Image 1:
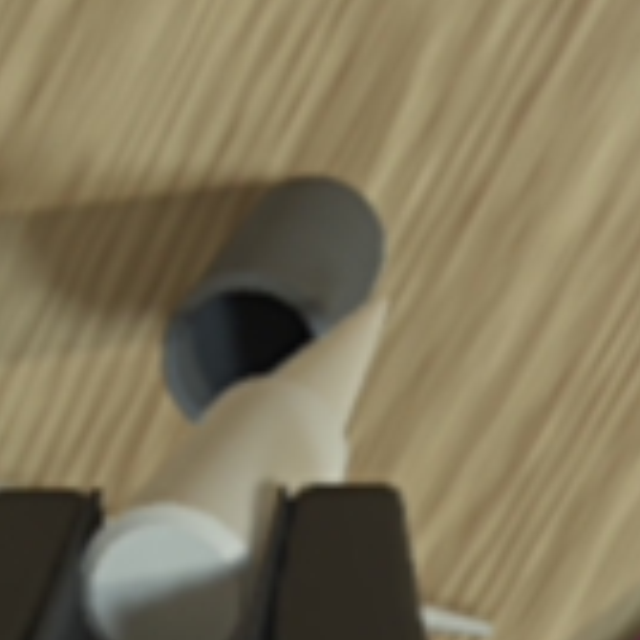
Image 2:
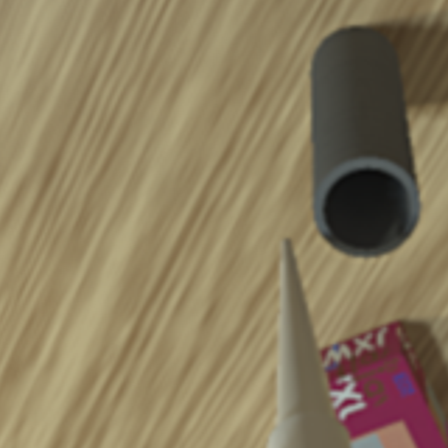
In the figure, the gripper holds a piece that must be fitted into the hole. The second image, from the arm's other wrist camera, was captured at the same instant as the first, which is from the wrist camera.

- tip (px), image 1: [379, 303]
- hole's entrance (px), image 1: [247, 359]
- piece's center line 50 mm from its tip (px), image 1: [285, 432]
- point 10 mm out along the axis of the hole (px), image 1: [233, 384]
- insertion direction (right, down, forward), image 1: [0.02, -0.29, 0.96]
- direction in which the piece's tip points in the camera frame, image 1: [0.08, -0.28, 0.96]
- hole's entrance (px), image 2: [367, 209]
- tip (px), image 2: [286, 242]
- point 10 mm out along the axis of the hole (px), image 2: [369, 238]
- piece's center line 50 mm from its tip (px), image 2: [306, 423]
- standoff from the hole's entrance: 0.2 mm
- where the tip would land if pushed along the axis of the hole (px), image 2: [286, 242]
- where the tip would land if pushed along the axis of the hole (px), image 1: [379, 303]

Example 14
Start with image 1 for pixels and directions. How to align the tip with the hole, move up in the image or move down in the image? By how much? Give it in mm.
down, 5.6 mm

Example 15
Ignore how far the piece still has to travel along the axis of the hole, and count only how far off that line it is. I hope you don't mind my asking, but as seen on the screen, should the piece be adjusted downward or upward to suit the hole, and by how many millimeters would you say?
Downward, 5.6 mm

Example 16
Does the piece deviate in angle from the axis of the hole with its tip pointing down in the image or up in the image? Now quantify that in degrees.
down, 1 deg

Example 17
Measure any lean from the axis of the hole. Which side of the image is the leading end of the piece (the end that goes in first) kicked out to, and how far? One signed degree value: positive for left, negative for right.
-3°

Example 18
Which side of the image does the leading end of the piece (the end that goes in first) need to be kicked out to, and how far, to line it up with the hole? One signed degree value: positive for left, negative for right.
3°
